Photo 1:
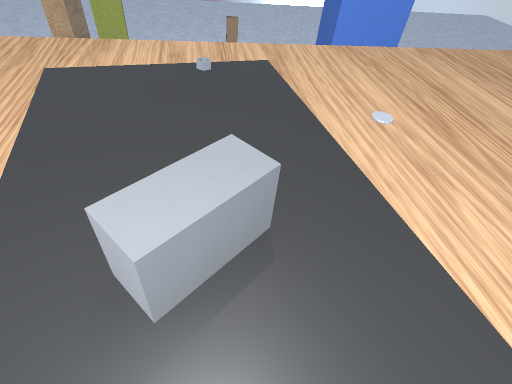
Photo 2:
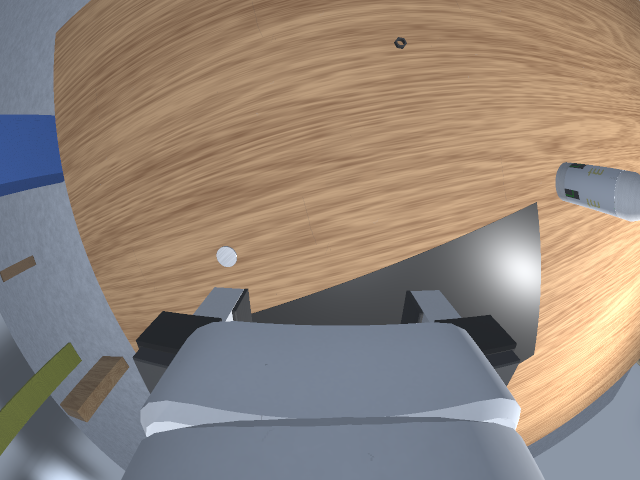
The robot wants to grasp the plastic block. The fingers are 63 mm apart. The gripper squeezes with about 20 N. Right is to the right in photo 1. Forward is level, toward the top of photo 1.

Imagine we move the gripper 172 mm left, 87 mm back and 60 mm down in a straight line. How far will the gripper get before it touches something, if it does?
All the way
